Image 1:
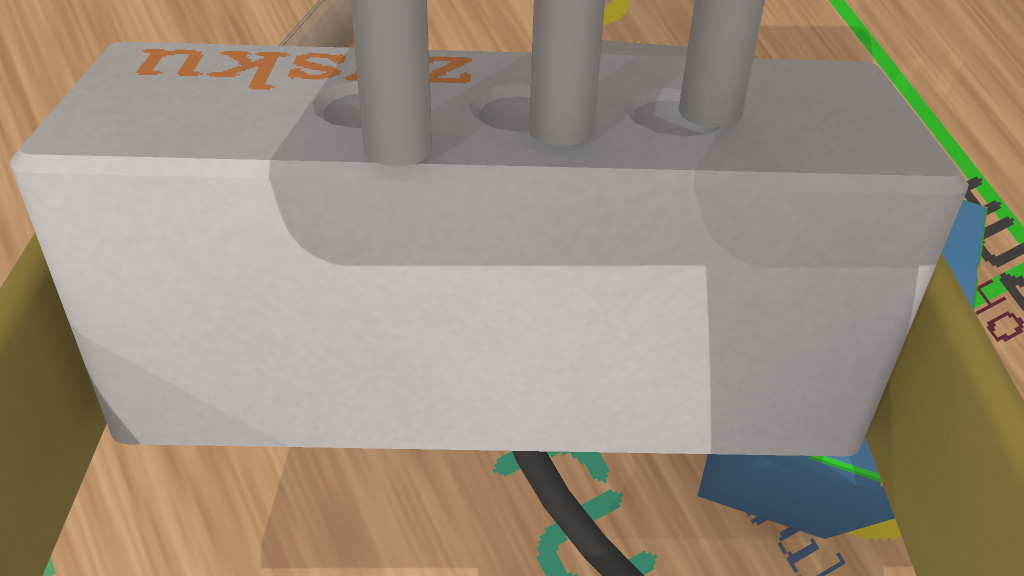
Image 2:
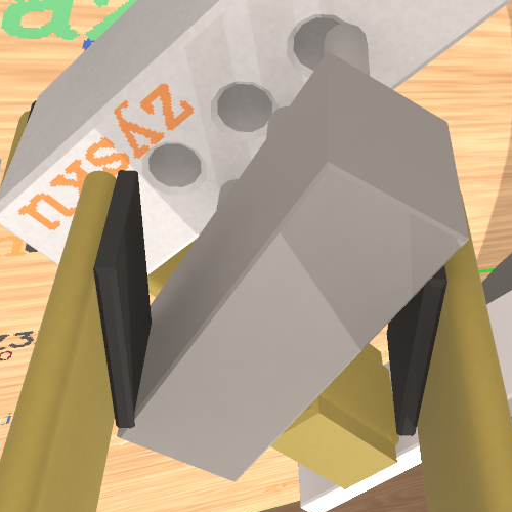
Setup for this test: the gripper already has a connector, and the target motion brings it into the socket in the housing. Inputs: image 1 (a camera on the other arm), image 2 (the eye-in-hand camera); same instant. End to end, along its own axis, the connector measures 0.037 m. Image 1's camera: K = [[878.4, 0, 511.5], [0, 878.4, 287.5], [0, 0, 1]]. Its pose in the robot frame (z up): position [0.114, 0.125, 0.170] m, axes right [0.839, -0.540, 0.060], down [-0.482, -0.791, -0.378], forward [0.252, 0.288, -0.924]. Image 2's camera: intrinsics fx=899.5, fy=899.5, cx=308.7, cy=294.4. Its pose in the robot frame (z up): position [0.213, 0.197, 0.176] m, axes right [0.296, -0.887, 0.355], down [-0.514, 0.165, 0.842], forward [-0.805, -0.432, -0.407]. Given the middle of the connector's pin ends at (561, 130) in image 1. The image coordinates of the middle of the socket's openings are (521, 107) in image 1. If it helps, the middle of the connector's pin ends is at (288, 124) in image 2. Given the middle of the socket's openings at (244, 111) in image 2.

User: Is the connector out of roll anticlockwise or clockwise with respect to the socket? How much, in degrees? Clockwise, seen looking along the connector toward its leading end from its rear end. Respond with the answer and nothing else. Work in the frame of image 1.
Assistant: Anticlockwise, 16.1°
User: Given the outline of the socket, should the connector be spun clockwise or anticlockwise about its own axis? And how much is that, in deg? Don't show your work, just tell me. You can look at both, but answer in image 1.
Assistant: Clockwise, 16.1°
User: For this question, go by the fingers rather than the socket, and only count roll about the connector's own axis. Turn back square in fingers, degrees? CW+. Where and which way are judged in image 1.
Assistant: -29.1°
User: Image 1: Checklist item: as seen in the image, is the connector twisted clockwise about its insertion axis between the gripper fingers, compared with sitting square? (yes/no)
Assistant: Yes
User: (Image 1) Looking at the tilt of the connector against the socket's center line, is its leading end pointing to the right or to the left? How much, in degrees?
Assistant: Right, 0.5°
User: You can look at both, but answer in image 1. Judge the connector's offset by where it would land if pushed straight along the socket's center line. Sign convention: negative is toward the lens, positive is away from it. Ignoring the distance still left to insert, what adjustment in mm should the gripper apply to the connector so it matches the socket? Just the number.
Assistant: 4.3
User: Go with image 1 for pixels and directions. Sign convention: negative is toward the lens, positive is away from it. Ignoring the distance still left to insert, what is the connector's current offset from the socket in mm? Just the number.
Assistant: -4.3
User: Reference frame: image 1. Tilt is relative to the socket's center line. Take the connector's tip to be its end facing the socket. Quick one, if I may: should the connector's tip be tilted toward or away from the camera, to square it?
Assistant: Away
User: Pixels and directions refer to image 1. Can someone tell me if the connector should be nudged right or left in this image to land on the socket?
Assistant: It should be nudged left.
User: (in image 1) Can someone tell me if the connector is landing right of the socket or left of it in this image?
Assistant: It's landing right of it.
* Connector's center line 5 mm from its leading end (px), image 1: (565, 65)
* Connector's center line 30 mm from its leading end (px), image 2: (277, 295)
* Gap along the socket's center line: 0.4 mm
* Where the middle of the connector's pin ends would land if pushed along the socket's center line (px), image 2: (288, 122)
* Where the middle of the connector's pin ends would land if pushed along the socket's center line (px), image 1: (560, 135)
